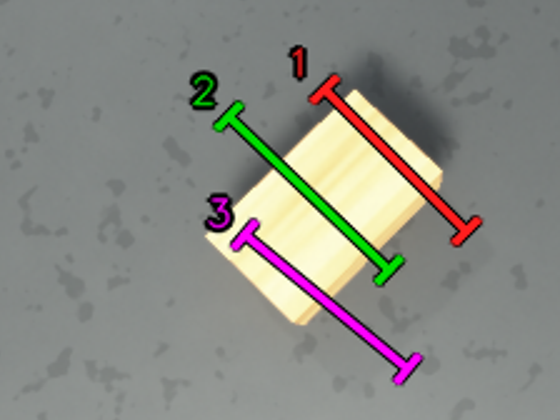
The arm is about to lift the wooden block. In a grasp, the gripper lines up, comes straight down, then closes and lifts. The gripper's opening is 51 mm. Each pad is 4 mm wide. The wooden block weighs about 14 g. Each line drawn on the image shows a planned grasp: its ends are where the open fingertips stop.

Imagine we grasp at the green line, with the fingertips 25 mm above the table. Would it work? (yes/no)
no
